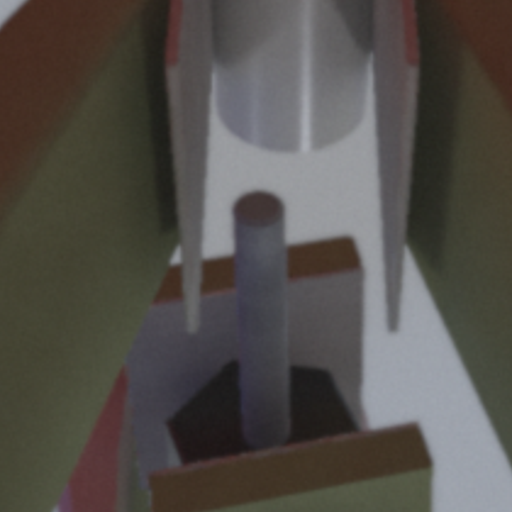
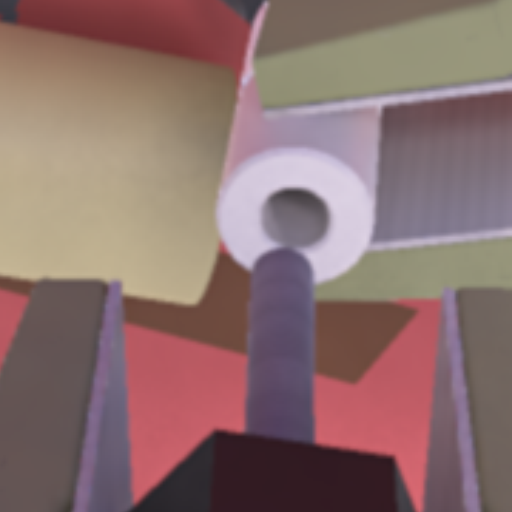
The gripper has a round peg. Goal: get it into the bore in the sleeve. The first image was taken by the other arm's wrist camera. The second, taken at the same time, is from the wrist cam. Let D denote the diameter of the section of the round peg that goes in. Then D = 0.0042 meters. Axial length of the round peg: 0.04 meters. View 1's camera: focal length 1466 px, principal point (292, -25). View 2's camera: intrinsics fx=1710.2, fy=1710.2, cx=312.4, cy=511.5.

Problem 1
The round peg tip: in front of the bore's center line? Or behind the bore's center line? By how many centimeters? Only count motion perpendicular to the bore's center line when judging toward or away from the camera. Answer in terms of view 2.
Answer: 0.26 cm in front

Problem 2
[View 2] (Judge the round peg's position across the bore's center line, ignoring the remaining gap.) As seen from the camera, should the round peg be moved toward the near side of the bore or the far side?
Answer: far

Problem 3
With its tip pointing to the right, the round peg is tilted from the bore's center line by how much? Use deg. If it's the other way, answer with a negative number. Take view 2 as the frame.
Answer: -4

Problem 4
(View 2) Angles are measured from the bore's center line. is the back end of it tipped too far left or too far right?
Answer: right
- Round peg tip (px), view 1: (258, 205)
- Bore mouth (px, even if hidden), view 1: (291, 101)
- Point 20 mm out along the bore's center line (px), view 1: (289, 276)
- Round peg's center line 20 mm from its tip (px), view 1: (264, 371)
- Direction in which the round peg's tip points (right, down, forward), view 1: [-0.01, -0.82, -0.57]
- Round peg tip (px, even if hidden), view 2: (282, 271)
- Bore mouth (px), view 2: (294, 220)
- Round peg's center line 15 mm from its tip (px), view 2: (279, 406)
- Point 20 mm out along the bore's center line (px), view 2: (273, 382)
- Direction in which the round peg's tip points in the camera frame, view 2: [0.00, -0.65, 0.76]
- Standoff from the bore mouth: 1.09 cm
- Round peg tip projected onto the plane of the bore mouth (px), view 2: (293, 189)
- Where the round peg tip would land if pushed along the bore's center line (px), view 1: (257, 105)
